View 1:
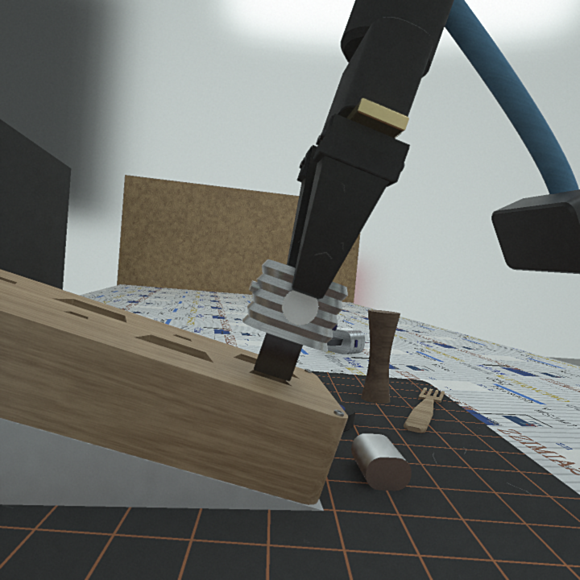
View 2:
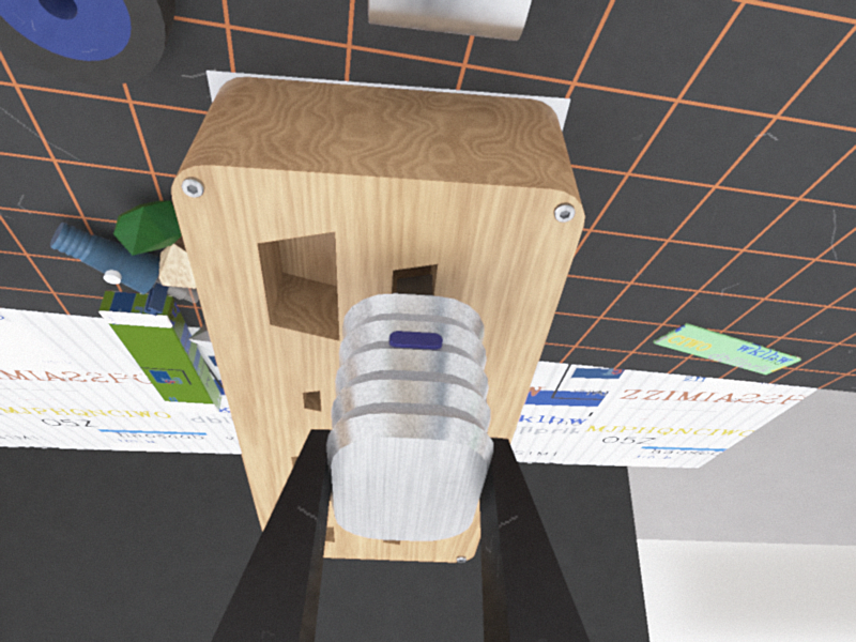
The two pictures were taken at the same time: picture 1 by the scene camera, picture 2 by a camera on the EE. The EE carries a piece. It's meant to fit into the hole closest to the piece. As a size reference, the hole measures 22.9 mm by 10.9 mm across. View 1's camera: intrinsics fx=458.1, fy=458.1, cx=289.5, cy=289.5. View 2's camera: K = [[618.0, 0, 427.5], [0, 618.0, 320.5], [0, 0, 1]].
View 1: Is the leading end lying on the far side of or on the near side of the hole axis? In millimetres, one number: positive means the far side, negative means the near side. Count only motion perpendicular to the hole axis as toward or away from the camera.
0

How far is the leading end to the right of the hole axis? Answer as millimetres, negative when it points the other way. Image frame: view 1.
0
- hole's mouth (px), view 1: x=269, y=376
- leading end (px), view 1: x=270, y=373
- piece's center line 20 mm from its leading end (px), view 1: x=284, y=336
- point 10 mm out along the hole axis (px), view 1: x=276, y=358
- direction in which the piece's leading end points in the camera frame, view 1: [-0.33, 0.94, 0.01]
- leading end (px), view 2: x=412, y=300
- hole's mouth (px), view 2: x=412, y=295
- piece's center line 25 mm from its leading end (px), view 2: x=410, y=378
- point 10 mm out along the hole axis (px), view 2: x=411, y=324
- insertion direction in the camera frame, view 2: [0.01, -0.73, 0.68]
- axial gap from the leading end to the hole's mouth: 2 mm
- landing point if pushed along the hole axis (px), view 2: x=412, y=295
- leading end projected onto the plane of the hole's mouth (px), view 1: x=269, y=376
